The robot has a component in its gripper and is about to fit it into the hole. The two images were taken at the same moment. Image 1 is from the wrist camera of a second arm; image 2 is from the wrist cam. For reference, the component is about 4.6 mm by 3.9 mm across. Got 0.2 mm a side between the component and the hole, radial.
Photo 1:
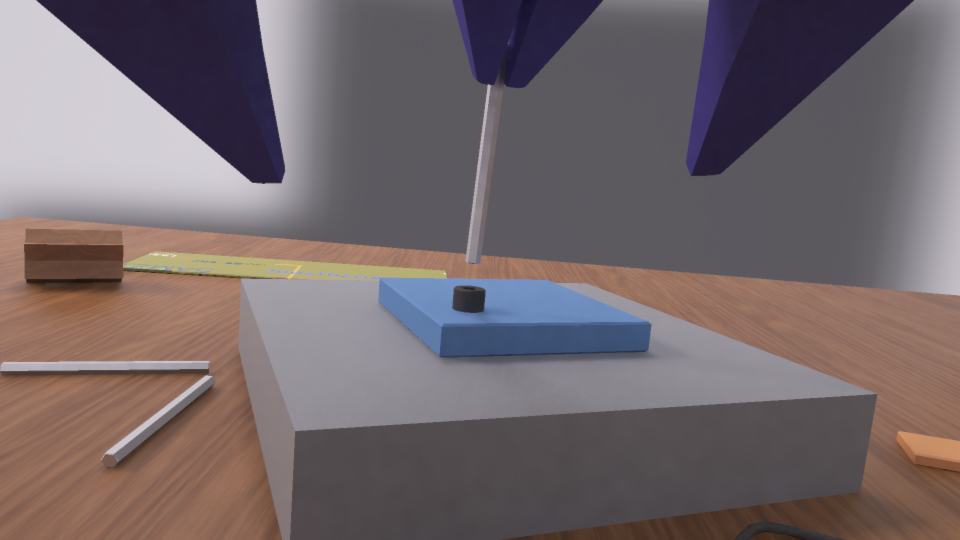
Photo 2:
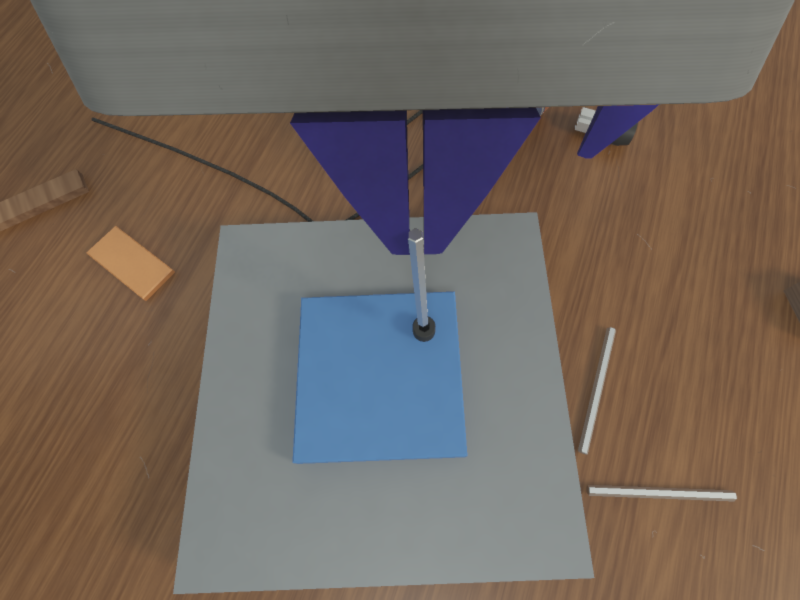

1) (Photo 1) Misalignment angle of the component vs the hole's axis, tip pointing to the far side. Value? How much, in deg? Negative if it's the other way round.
1.1
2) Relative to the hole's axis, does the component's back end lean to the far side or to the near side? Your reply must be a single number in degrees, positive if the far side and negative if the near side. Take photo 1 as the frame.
-1.1
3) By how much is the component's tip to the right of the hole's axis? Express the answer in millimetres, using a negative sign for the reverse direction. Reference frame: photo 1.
0.2
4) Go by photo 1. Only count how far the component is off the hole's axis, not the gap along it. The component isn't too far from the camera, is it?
Yes, it is.
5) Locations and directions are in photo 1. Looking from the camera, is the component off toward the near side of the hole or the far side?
Far side
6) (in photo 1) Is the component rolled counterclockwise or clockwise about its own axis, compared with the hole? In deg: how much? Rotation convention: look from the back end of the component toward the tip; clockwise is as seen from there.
1.5° clockwise
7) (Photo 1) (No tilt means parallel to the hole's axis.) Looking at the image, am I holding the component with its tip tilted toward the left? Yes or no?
Yes
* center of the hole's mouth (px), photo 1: [469, 288]
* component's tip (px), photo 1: [472, 262]
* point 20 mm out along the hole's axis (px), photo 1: [475, 221]
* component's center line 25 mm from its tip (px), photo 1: [483, 179]
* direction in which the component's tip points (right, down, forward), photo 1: [-0.13, 0.98, 0.17]
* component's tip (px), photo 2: [422, 321]
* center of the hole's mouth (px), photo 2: [424, 326]
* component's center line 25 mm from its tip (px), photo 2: [420, 295]
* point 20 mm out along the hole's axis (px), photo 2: [424, 308]
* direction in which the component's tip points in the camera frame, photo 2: [0.05, 0.39, 0.92]
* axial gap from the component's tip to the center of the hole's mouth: 7.6 mm
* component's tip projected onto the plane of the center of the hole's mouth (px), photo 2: [422, 327]
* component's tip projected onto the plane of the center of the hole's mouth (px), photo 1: [470, 287]
